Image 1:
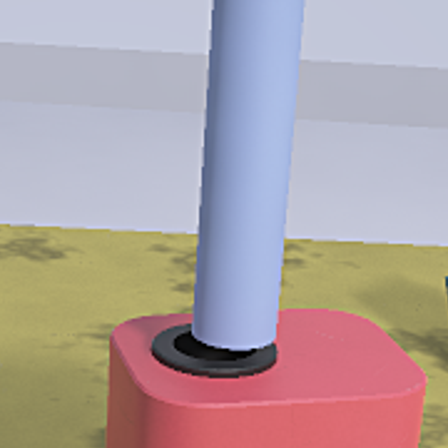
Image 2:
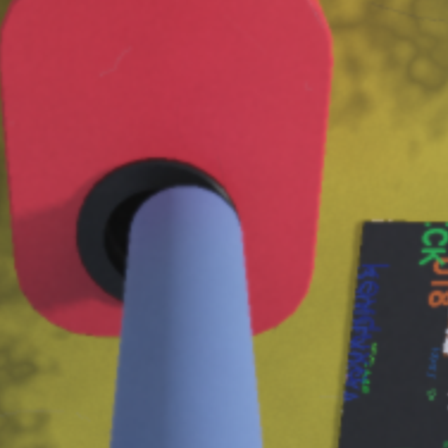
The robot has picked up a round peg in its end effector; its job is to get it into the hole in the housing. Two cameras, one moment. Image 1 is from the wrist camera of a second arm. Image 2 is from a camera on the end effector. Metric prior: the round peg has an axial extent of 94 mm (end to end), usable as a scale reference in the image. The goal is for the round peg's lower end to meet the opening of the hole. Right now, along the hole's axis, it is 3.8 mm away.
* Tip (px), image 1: (233, 333)
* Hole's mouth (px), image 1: (214, 345)
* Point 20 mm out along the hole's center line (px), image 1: (221, 243)
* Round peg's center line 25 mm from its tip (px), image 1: (243, 203)
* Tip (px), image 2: (185, 238)
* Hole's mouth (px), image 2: (158, 240)
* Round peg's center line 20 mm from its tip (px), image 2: (185, 311)
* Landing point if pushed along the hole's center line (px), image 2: (185, 226)
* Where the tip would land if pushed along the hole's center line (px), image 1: (232, 352)
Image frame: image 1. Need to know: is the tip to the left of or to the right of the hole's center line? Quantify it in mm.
3.3 mm right
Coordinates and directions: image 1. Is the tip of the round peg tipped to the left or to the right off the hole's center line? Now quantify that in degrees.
0°
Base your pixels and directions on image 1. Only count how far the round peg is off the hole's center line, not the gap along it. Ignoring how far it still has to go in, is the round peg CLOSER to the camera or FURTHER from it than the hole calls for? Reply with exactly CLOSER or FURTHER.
CLOSER
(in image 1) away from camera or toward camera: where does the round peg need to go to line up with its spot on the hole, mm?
away from camera, 3.0 mm
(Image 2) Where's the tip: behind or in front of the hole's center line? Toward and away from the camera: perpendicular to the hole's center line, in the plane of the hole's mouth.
In front
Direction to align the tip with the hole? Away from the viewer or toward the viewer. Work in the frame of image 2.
Away
